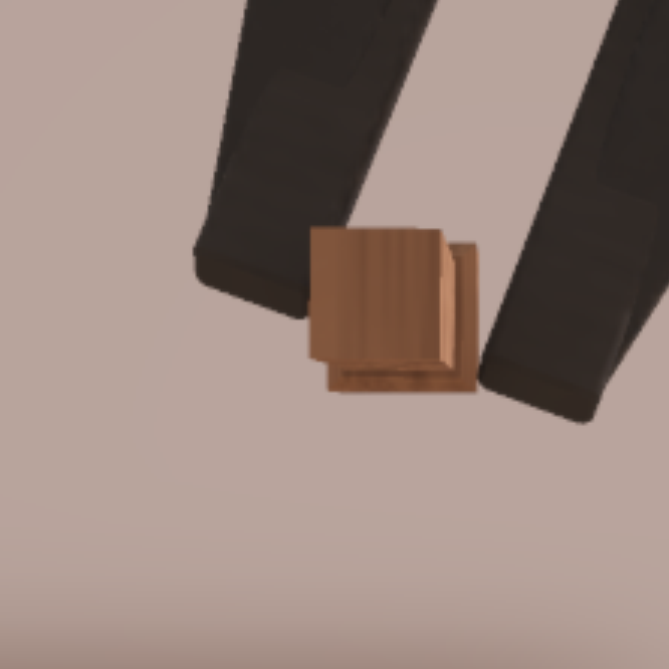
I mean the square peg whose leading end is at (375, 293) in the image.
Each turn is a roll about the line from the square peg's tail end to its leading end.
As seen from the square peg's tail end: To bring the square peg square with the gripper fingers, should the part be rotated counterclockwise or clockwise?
counterclockwise
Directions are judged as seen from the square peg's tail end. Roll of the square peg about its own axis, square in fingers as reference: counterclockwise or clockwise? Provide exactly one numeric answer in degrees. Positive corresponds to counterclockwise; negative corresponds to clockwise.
-20
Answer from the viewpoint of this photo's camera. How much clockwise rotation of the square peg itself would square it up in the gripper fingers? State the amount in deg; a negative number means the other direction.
20
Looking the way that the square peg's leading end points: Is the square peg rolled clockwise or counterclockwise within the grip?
clockwise
